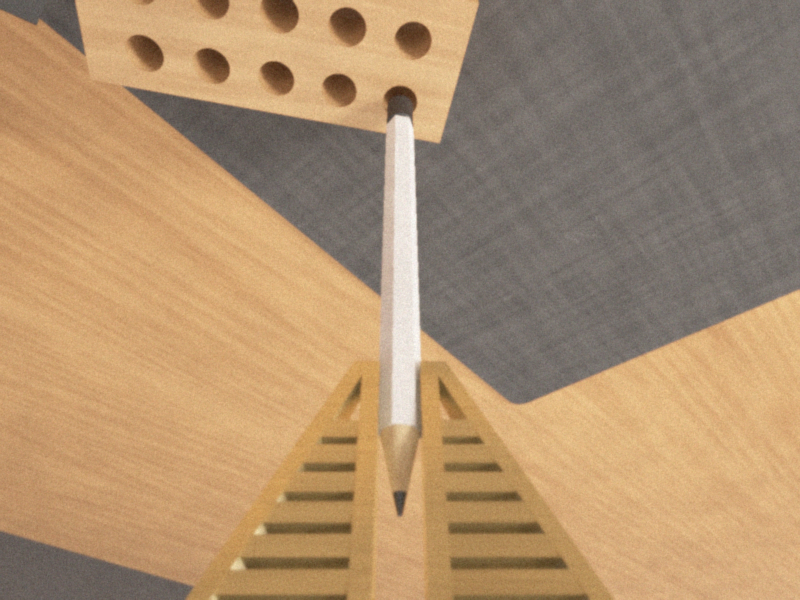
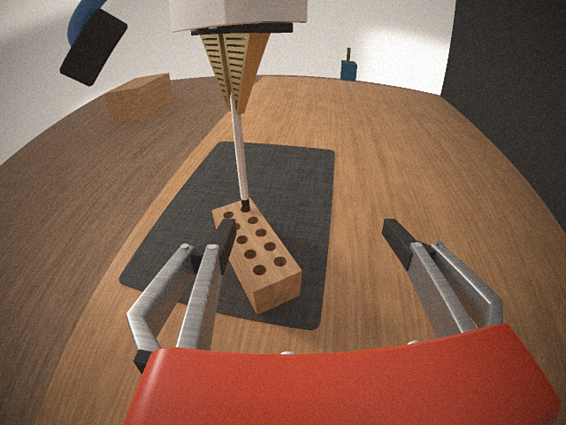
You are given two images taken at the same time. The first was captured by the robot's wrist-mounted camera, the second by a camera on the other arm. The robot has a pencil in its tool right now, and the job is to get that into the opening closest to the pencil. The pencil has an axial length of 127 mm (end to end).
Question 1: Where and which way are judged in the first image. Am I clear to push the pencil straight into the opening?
Yes. It's lined up and straight, so push it straight in.
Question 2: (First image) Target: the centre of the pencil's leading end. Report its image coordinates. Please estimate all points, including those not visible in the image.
(399, 105)
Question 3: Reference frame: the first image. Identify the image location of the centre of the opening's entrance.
(399, 102)
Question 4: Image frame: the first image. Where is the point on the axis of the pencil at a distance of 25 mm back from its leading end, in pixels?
(399, 149)
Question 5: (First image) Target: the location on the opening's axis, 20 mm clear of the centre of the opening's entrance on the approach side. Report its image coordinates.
(399, 136)
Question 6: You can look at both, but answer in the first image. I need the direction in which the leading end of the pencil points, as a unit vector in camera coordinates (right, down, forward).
[0.00, -0.72, 0.70]
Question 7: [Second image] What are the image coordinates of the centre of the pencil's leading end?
(246, 207)
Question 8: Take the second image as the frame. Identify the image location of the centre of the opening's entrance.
(245, 209)
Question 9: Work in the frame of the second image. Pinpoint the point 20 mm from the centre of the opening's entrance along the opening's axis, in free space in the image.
(243, 193)
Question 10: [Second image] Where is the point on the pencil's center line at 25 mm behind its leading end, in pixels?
(243, 187)
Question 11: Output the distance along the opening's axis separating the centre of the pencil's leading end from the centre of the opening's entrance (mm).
1.3
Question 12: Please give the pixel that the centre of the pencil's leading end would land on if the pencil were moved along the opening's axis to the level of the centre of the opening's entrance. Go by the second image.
(246, 208)
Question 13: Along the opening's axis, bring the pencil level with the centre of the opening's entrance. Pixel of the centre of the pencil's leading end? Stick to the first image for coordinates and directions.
(399, 103)
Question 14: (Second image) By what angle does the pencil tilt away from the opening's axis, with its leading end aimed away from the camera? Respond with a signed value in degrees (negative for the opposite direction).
0
